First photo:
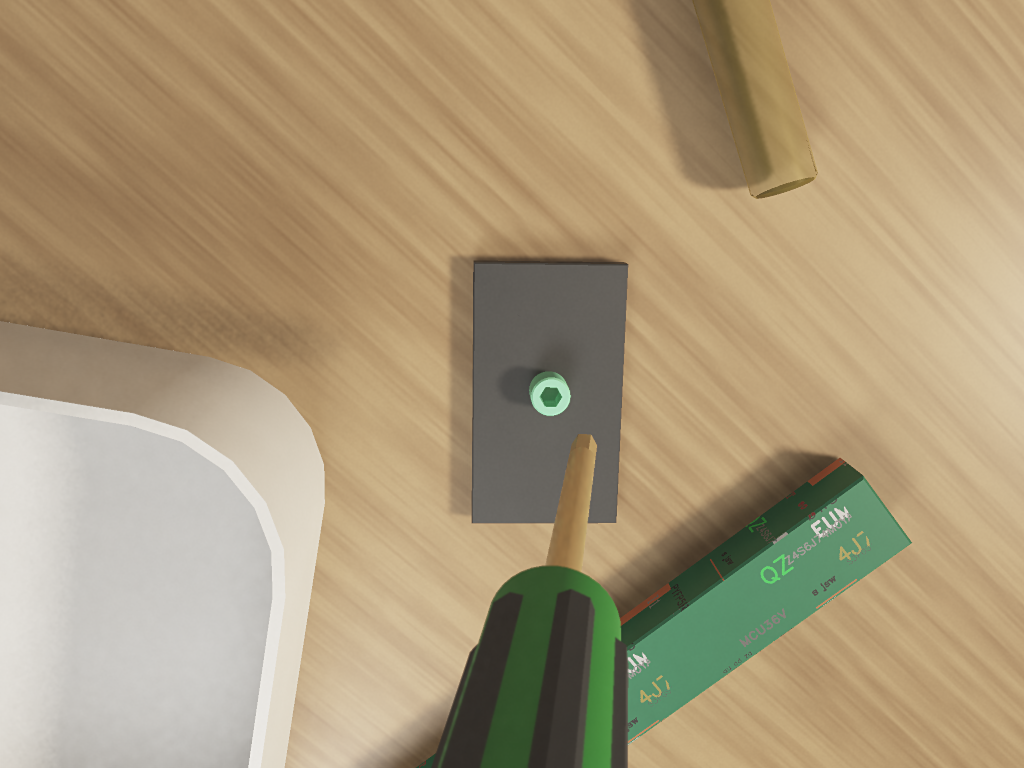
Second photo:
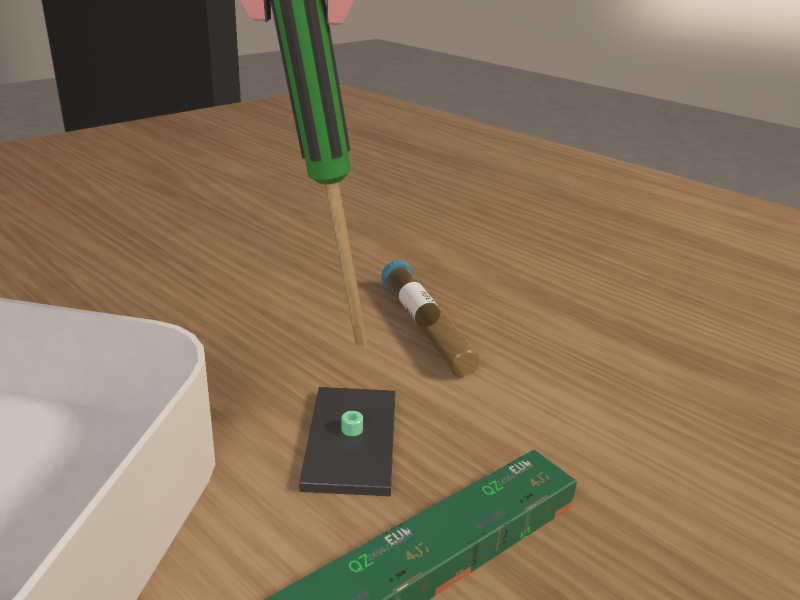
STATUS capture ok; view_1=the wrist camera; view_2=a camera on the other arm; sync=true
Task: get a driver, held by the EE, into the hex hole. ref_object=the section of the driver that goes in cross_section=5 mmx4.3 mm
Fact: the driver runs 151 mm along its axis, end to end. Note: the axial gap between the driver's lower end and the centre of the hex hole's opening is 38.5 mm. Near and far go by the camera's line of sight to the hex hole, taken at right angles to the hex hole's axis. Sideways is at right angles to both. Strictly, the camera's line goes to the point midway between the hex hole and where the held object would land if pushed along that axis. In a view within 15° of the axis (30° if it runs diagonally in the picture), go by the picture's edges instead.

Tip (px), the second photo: (361, 343)
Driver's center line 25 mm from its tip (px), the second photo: (351, 290)

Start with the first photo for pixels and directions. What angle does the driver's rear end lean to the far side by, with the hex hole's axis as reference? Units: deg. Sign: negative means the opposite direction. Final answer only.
-4

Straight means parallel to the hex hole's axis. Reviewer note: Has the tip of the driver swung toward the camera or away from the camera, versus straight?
The tip has swung 4° away from the camera.
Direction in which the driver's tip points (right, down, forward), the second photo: [0.13, 0.87, 0.48]
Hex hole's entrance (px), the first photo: (550, 397)
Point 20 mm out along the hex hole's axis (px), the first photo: (559, 419)
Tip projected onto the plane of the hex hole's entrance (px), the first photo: (564, 396)

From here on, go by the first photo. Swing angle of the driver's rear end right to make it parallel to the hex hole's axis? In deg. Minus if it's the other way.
9

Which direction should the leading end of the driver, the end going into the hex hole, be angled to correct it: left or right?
left
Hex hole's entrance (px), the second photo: (352, 416)
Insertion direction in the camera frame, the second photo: [-0.05, 0.88, 0.48]
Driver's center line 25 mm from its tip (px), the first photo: (577, 486)

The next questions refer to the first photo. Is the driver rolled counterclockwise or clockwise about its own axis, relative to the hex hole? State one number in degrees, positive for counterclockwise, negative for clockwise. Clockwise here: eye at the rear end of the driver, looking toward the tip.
0

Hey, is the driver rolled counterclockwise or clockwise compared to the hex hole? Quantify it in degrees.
0 degrees
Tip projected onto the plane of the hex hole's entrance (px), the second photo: (359, 416)
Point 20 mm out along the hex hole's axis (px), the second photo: (353, 379)
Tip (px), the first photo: (584, 444)

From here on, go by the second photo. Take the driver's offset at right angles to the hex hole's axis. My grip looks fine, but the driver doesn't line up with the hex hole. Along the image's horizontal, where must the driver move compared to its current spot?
To the left of it.

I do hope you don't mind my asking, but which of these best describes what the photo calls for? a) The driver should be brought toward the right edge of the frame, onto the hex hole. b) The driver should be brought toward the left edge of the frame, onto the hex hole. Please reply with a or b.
b
